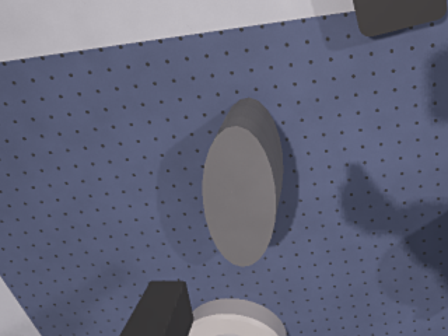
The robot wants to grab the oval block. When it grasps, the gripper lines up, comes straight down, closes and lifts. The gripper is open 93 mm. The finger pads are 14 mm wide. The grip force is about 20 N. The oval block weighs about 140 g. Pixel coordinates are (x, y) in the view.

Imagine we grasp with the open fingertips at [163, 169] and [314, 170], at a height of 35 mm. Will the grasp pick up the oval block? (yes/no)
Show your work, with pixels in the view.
Way in: clear.
The fingers overlap it by 9 mm from their tips.
Width at the pads: 43 mm
Once gripped, the pads press on it about 5° from head-on.
Weight: about 140 g
Center of mass: [245, 184], 18 mm horizontally from the middle of where it's gripped
The pads can hold that.
Answer: yes
